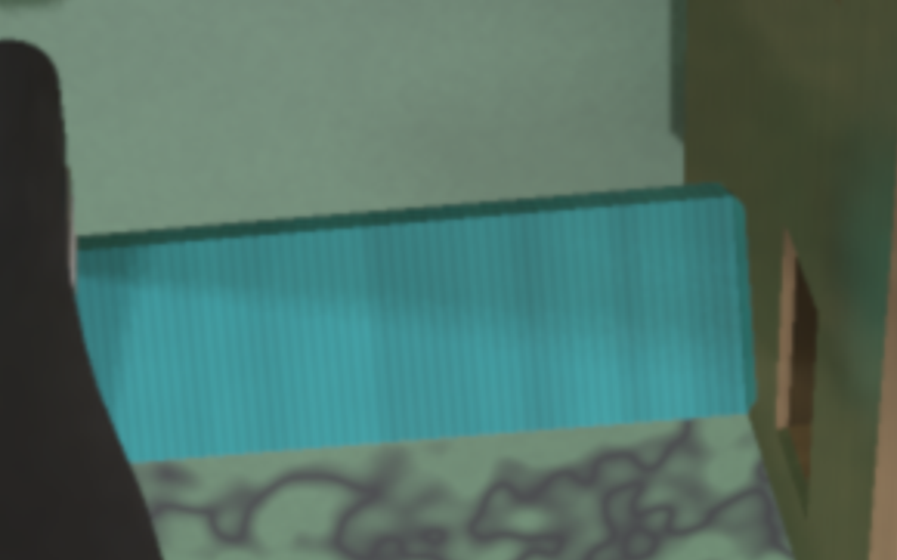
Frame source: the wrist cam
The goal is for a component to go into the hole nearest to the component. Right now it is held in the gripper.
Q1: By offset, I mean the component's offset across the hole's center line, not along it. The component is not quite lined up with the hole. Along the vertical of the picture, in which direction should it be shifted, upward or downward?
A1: Downward
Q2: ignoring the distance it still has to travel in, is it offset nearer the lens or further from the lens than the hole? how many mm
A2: nearer the lens, 3.4 mm
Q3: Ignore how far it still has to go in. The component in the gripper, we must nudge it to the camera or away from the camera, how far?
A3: Away from the camera, 3.4 mm.
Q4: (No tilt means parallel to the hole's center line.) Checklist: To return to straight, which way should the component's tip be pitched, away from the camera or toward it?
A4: The tip should be pitched 3° away from the camera.
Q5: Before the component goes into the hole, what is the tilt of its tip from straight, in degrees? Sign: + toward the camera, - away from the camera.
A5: +3°
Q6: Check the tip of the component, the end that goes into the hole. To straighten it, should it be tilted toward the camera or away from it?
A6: Away from it
